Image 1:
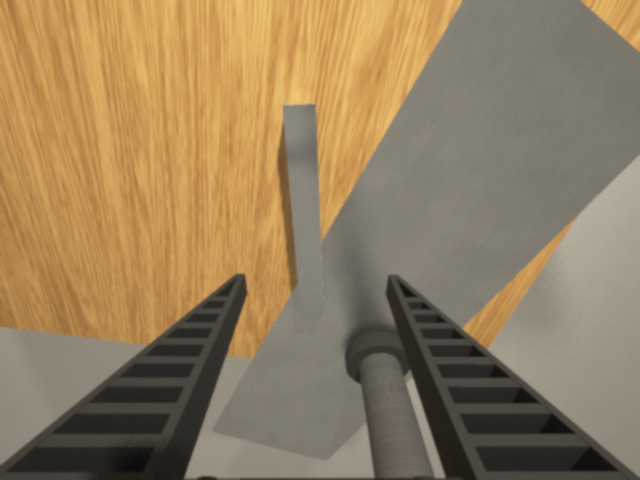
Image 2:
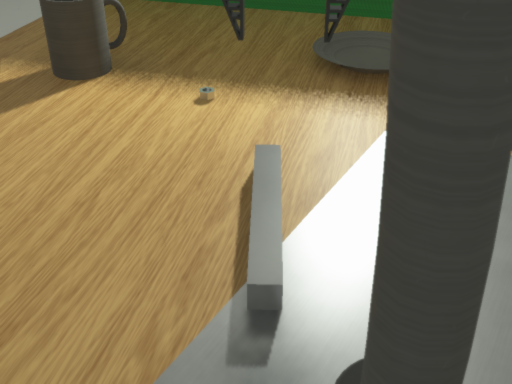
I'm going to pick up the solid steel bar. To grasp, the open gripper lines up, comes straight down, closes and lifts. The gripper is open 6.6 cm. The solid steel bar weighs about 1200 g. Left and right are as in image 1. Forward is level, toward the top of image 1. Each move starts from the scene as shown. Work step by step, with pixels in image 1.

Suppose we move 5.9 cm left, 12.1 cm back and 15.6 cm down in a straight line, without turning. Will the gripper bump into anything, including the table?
Path of the gripper's tip: [316, 283] to [268, 287]
Height above the table: 16.3 cm to 0.6 cm
After 18.1 cm, a finger hits the solid steel bar at [301, 291].
Answer: Yes

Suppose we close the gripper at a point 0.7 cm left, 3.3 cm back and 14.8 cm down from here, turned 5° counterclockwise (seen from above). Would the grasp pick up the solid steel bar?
Open fingertips: [278, 224] and [343, 220]
Their height above the table: 1.4 cm
Way in: clear.
The fingers overlap it by 1.1 cm from their tips.
Width at the pads: 2.7 cm
Once gripped, the pads press on it head-on.
Weight: about 1200 g
Center of mass: [307, 224], 0.3 cm horizontally from the middle of where it's gripped
The pads can hold that.
Answer: Yes.

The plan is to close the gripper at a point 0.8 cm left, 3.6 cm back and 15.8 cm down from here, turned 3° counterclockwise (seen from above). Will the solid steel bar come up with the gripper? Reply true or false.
Open fingertips: [278, 221] and [341, 219]
Their height above the table: 0.5 cm
Way in: clear.
The fingers overlap it by 2.1 cm from their tips.
Width at the pads: 2.6 cm
Once gripped, the pads press on it head-on.
Weight: about 1200 g
Center of mass: [307, 224], 0.1 cm horizontally from the middle of where it's gripped
The pads can hold that.
Answer: true
